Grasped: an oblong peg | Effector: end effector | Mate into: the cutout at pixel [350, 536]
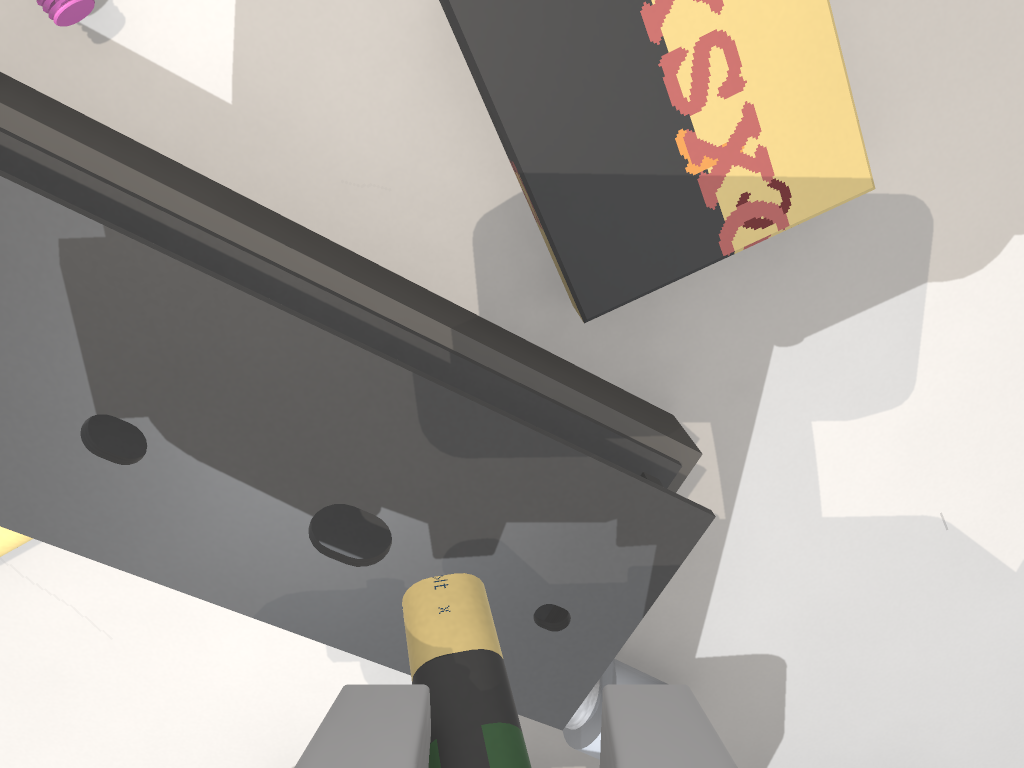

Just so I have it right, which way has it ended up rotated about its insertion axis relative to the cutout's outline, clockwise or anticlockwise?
Anticlockwise
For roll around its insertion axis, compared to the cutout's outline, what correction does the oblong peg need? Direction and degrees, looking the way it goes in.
Clockwise 28.6°
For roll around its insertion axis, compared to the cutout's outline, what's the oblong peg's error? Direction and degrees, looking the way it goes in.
Counterclockwise 28.6°
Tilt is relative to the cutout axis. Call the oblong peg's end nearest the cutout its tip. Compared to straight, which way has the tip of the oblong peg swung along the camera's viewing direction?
Toward the camera
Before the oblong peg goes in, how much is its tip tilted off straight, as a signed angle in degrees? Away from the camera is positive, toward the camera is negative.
-9.7°
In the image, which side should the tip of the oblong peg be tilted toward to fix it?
Right
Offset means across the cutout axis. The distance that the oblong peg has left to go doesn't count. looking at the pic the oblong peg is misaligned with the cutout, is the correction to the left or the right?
to the left
